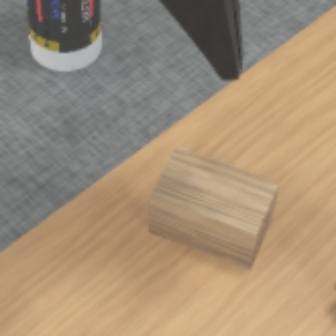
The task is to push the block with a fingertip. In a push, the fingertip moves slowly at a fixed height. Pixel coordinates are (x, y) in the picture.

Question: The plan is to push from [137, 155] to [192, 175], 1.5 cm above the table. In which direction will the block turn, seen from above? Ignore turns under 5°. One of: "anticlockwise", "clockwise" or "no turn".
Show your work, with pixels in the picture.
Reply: In the picture, it goes mostly right.
The center of mass is at [213, 207].
The push's line passes above the center of mass.
Pushing right, above the center of mass, turns it clockwise.
Answer: clockwise
